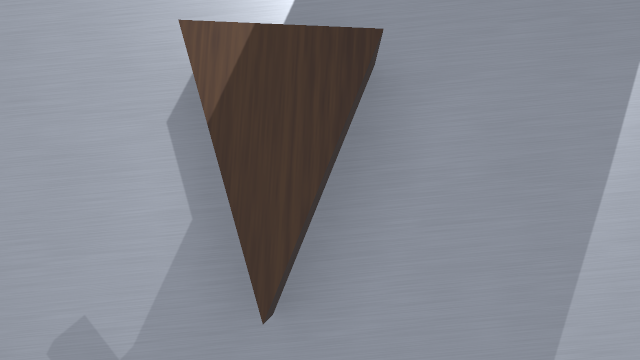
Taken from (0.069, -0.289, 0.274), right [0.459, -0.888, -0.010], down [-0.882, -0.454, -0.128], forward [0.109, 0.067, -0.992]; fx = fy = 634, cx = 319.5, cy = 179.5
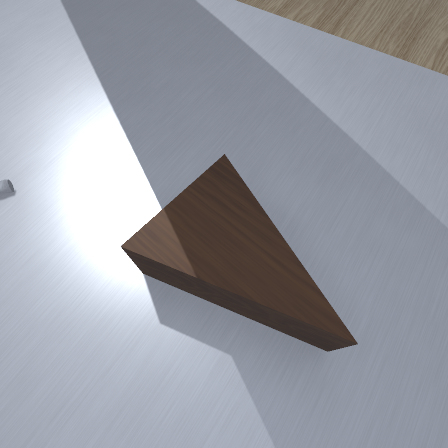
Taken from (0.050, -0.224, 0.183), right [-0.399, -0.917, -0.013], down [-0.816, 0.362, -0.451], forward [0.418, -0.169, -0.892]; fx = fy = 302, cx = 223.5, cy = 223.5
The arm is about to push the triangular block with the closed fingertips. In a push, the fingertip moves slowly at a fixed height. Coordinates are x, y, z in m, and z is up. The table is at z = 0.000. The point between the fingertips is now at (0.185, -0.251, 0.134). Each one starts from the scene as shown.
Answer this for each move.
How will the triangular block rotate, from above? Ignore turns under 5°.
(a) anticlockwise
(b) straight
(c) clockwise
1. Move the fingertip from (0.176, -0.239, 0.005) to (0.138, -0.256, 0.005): c
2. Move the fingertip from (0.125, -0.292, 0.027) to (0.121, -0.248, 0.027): a
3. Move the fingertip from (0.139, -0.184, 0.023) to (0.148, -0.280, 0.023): c
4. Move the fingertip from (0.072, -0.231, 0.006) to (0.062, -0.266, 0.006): a
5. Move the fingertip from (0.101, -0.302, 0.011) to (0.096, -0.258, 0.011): c
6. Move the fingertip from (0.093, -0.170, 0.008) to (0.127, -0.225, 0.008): c
